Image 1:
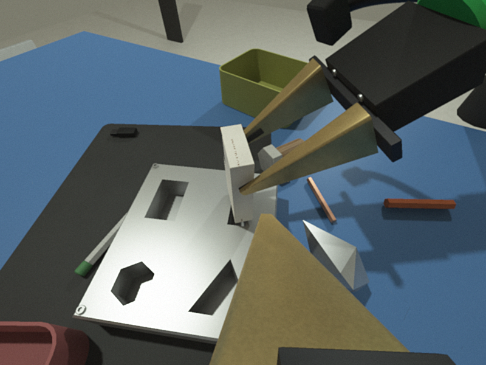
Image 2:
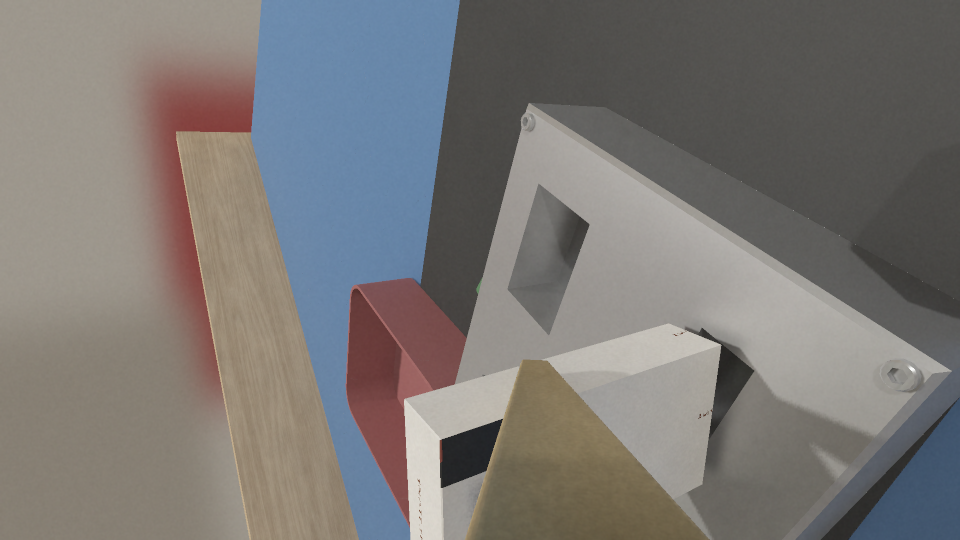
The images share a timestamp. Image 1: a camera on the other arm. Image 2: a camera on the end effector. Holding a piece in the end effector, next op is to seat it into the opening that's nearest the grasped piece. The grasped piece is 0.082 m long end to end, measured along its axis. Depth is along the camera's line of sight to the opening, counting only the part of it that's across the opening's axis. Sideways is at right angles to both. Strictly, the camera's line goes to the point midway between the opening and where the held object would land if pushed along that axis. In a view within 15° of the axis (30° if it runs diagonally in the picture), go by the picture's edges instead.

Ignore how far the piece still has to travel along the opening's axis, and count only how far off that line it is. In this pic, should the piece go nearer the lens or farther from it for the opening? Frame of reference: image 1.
Nearer
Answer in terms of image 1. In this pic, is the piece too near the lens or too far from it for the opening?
Too far
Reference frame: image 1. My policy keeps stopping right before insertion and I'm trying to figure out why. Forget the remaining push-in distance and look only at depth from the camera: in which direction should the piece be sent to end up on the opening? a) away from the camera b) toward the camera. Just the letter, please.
b
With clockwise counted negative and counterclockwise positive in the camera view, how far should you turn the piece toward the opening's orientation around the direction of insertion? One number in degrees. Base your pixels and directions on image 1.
-20°
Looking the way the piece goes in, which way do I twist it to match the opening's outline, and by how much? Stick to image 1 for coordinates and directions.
Clockwise, 20°
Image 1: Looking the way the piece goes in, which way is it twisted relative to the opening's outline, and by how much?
Counterclockwise, 20°
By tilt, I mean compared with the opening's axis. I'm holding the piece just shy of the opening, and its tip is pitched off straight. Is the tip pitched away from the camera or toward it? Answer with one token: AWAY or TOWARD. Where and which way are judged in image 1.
AWAY
